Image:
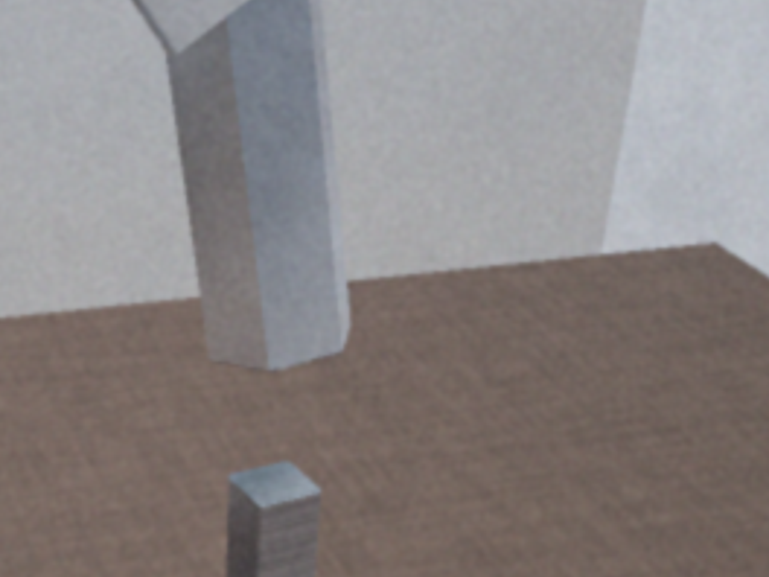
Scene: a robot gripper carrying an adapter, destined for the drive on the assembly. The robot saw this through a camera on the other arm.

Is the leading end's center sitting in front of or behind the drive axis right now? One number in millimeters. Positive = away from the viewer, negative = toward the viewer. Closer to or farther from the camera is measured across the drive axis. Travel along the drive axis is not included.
0
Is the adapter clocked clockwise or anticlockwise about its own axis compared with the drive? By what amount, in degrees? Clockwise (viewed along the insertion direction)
7° clockwise
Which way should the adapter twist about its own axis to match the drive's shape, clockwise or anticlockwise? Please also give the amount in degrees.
7° anticlockwise
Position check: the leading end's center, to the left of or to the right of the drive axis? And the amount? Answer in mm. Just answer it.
0 mm
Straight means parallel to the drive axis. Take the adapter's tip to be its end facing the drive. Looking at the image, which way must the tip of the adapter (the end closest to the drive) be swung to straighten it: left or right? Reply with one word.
left
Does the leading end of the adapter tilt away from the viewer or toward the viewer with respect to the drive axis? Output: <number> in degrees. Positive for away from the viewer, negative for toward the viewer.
-4
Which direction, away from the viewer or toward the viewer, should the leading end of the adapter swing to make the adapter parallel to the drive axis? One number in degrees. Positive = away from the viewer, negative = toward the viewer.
+4
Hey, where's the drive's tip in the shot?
(274, 483)
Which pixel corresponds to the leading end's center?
(281, 344)
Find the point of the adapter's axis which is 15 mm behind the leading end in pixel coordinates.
(259, 162)
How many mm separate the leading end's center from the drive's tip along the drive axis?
13 mm
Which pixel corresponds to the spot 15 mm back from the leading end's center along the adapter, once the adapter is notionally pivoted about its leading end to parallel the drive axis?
(290, 165)
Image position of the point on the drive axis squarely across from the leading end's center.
(281, 344)
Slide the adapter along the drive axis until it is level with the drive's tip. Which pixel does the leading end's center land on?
(274, 484)
